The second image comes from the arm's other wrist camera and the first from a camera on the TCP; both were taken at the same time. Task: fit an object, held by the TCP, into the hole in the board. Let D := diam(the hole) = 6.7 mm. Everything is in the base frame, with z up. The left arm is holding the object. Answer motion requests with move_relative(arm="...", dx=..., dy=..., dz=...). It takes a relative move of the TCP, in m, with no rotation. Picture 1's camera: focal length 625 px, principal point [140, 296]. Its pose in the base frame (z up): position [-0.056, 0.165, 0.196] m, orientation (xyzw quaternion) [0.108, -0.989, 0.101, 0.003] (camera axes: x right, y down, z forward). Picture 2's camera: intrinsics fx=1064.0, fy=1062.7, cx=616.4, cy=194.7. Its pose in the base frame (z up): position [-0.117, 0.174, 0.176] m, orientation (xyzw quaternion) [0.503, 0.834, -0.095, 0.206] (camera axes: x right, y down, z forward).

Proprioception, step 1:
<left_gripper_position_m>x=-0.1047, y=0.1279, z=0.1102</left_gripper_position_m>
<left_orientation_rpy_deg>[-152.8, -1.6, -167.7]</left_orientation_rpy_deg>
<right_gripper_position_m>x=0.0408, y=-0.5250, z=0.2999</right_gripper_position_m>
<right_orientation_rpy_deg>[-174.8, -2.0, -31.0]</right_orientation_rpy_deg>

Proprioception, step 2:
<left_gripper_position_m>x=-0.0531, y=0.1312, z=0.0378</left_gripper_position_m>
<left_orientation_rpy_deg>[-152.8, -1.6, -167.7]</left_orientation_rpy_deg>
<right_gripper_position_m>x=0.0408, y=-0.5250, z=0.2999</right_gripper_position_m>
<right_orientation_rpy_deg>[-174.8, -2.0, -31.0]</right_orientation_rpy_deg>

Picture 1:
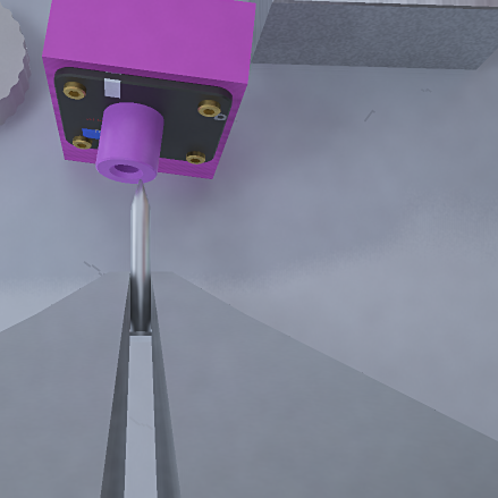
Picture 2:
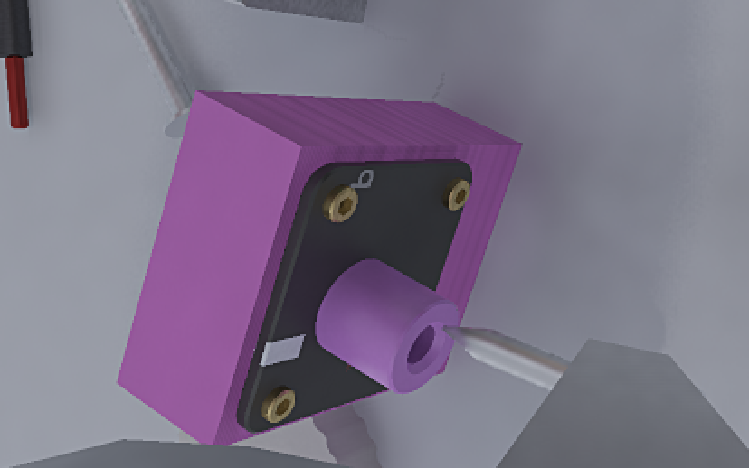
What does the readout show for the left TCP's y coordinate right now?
0.1312

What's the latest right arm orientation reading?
[-174.8, -2.0, -31.0]
